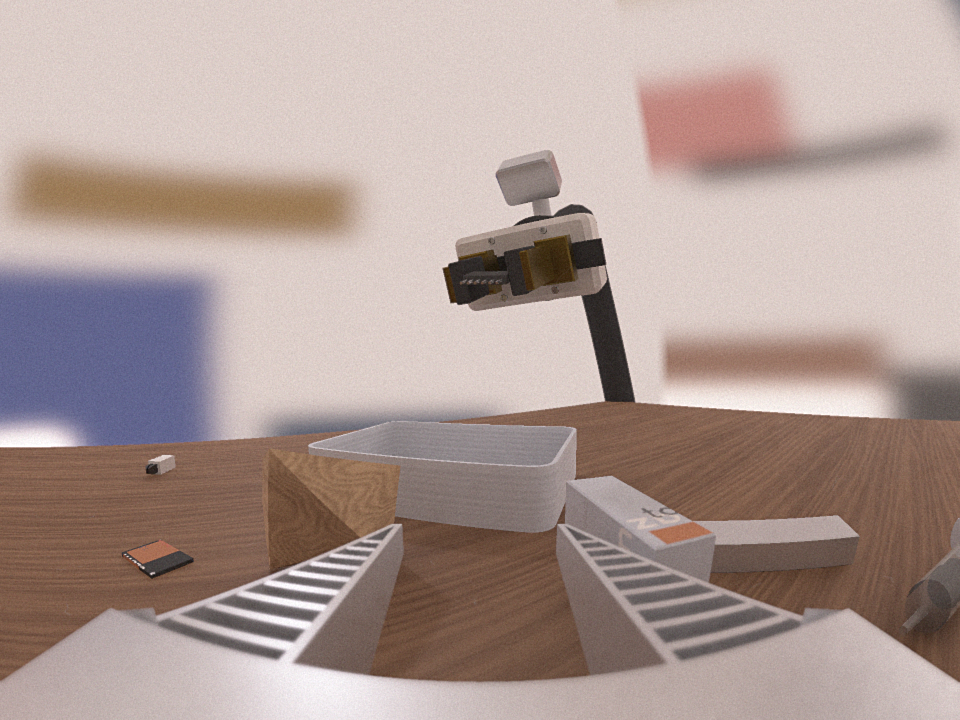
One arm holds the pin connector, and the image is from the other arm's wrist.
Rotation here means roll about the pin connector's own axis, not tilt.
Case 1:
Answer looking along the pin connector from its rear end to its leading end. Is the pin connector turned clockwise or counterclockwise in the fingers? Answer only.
Counterclockwise
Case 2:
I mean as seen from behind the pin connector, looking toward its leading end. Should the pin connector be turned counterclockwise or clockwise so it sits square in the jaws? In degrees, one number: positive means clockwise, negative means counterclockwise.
+10
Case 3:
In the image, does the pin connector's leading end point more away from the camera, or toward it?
Toward
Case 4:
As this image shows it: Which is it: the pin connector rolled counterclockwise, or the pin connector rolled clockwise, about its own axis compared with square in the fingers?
Clockwise
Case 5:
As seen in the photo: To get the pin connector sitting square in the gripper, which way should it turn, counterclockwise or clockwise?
Counterclockwise
